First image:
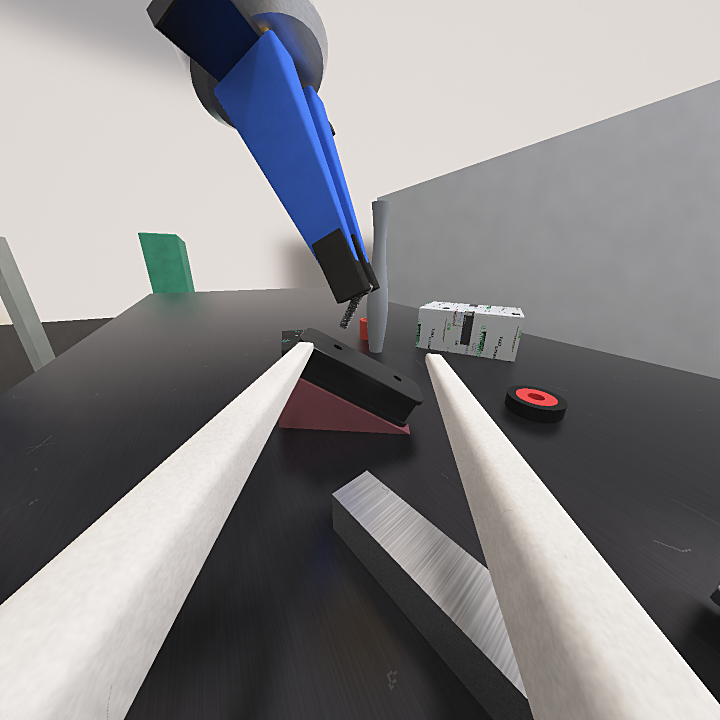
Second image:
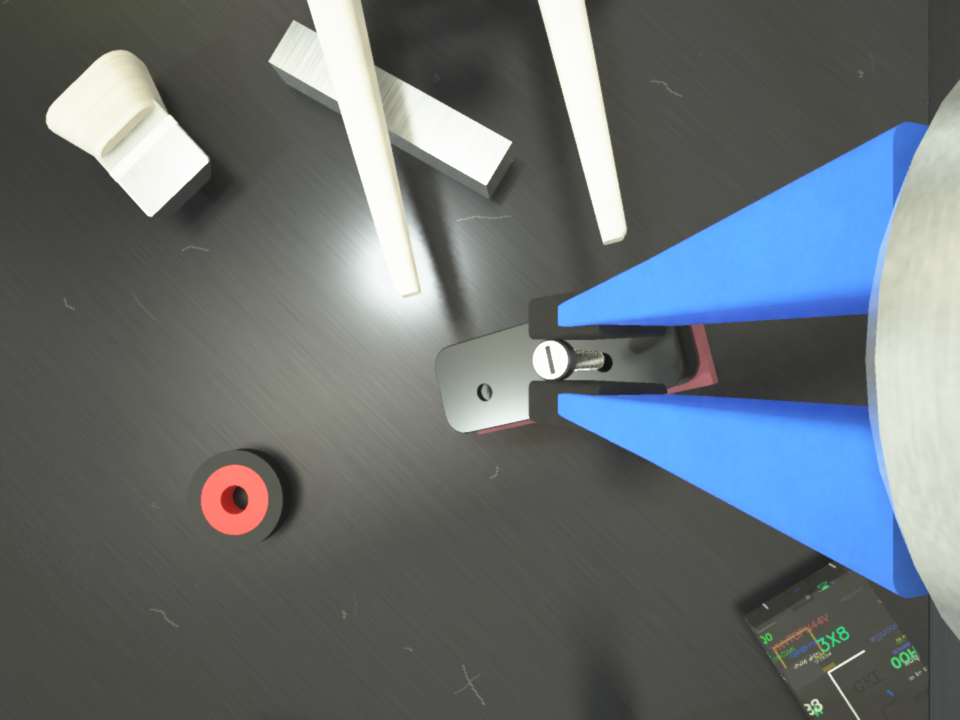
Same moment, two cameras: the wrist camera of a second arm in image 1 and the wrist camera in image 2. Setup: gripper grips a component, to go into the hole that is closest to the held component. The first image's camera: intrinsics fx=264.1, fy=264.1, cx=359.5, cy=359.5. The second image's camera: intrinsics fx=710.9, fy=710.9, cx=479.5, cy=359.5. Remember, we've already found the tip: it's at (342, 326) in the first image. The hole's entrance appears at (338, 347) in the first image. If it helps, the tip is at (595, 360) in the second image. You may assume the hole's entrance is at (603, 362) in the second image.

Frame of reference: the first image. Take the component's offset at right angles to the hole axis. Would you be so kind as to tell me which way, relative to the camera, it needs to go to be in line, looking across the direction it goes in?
Away from the camera
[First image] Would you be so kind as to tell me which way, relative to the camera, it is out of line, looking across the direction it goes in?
Toward the camera
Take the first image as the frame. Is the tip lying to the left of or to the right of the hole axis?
Left
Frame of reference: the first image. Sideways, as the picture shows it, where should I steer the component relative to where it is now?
Further right
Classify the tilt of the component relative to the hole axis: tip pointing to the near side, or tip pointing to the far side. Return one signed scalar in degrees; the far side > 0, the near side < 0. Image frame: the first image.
3
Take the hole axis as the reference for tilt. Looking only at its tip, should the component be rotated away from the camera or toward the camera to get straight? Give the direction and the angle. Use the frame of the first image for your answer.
Toward the camera, 3°
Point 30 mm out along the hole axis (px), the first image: (362, 300)
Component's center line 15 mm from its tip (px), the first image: (354, 302)
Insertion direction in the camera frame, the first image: [-0.47, 0.82, 0.34]
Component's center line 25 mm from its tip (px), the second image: (553, 360)
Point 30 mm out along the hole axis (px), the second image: (556, 370)
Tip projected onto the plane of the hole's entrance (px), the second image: (612, 357)
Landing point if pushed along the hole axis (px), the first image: (333, 345)
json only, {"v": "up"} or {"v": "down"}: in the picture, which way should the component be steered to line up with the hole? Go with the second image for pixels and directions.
{"v": "down"}
